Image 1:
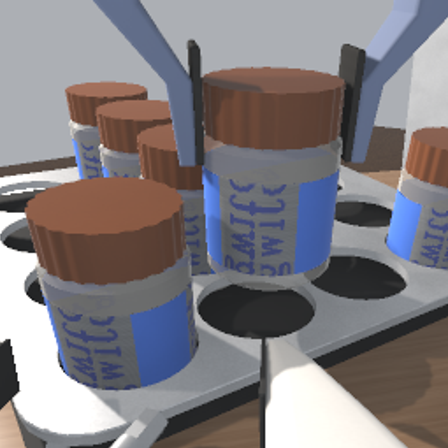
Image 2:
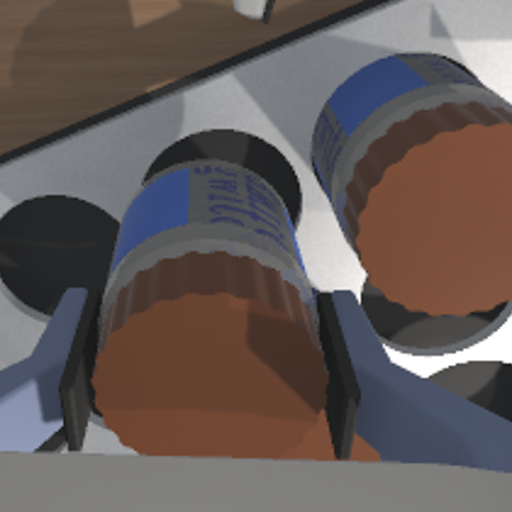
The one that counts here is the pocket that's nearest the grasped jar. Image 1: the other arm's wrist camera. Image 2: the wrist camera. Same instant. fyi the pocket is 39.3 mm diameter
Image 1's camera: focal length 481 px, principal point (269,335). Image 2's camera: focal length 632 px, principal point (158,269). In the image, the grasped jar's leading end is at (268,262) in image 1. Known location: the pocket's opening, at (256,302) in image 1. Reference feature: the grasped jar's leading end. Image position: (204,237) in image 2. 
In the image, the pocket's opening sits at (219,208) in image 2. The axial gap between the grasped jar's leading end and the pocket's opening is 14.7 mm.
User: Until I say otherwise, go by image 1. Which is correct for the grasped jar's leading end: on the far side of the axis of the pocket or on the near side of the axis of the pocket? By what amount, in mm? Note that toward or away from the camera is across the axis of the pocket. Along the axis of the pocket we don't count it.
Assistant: 0.7 mm to the far side
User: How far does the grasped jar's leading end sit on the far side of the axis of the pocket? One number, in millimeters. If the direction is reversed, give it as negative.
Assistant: +0.7
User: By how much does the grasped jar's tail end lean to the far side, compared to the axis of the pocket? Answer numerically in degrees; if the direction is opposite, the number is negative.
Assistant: 0
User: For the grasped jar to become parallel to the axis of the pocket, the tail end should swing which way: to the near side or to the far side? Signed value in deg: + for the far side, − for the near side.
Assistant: 0
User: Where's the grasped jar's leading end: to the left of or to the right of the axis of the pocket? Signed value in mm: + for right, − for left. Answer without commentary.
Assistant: +3.3
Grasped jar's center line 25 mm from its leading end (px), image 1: (270,182)
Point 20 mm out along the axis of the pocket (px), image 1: (258,247)
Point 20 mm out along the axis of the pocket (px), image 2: (220,248)
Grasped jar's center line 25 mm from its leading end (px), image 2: (206,298)
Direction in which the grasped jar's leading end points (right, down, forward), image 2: [0.05, -0.50, 0.86]
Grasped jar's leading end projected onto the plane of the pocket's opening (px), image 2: (205,208)
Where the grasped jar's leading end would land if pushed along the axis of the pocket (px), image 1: (266,301)
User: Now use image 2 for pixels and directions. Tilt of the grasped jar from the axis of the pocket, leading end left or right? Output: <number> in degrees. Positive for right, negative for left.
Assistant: -1
